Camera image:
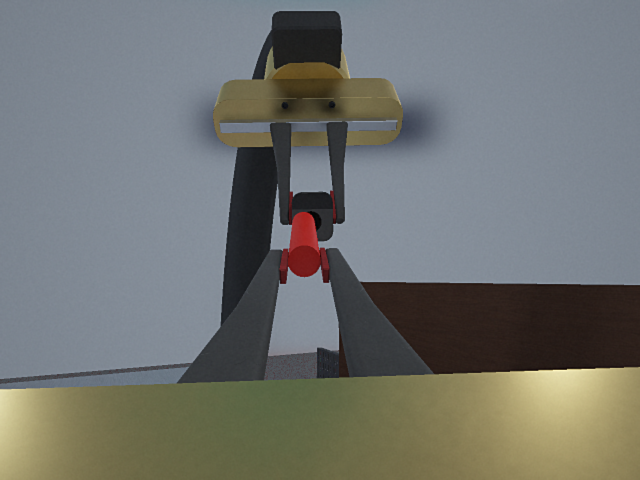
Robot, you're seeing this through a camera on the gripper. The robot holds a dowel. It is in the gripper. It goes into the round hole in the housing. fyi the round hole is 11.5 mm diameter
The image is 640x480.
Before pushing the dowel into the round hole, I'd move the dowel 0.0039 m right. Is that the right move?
No. Swing the dowel's back end 9° up in the image, pivoting on its tip. Then make that move, and guide it straight in.
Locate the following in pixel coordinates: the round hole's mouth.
(311, 221)
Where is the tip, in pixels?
(303, 223)
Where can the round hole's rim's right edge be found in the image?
(321, 221)
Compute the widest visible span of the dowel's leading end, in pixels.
22
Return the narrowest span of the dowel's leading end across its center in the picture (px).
22
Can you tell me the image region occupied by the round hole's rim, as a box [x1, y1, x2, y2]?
[300, 211, 321, 232]
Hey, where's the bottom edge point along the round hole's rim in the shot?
(311, 232)
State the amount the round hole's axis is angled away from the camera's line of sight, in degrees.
2
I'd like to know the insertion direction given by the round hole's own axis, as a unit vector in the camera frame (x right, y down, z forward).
[-0.03, -0.07, 1.00]
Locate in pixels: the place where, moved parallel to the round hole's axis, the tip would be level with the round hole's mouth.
(303, 221)
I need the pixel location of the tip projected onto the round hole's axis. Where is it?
(311, 223)
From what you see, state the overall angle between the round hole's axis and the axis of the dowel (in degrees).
9
